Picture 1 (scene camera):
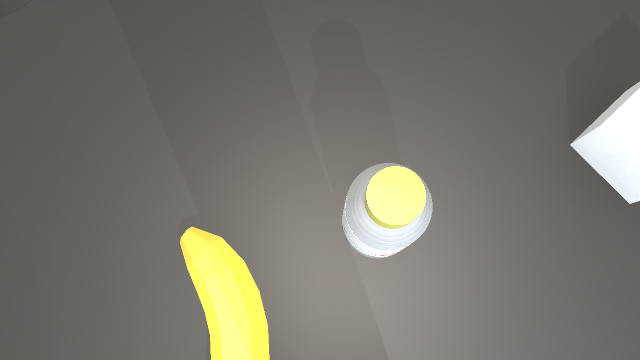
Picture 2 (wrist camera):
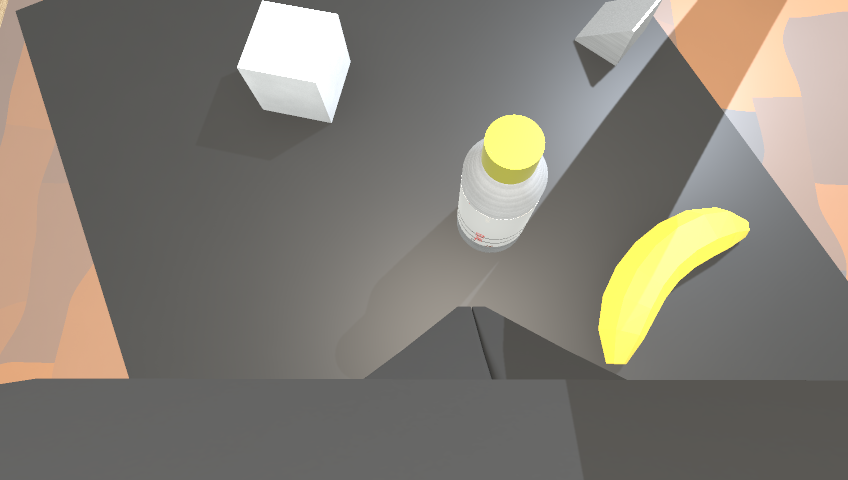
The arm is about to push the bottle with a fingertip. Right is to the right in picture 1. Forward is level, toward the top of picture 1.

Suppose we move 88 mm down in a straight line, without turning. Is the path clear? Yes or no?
Yes
